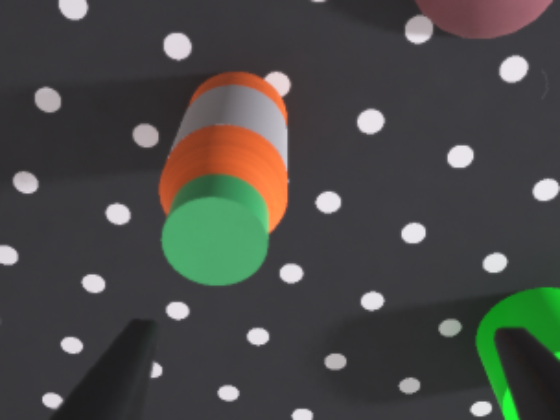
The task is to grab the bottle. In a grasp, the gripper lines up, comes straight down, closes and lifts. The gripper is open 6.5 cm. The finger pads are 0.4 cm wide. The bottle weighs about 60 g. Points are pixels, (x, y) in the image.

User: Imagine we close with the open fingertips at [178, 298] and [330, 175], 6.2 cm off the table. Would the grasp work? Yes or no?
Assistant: No
